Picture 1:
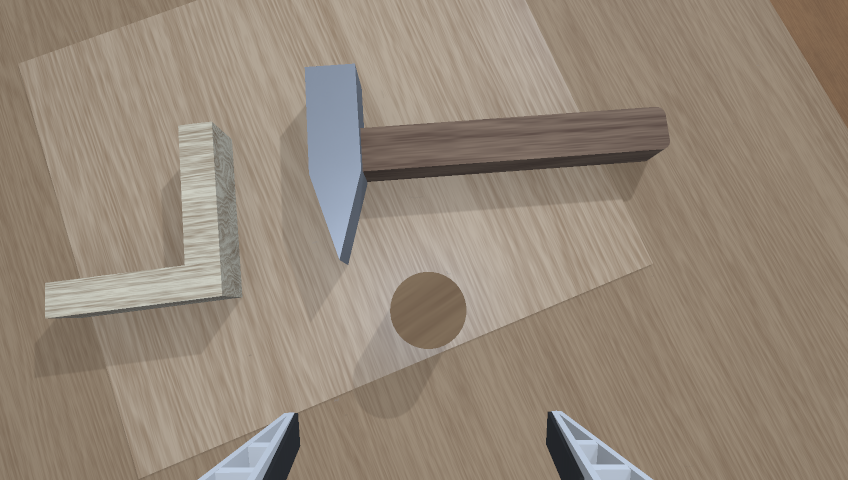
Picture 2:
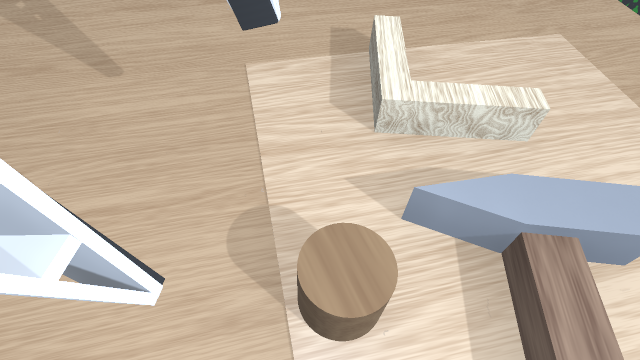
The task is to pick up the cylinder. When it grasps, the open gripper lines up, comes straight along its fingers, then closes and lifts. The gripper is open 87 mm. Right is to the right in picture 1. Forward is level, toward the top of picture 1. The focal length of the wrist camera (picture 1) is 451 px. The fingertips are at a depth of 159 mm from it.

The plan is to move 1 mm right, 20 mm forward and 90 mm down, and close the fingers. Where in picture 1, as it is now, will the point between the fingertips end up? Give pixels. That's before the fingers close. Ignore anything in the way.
(424, 347)

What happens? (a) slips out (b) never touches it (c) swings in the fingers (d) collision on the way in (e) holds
a

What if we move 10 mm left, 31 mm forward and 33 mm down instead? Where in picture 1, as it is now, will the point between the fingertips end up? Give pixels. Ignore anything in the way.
(399, 333)

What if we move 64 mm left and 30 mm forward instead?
(247, 340)

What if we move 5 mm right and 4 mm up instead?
(436, 431)

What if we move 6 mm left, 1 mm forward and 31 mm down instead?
(409, 407)
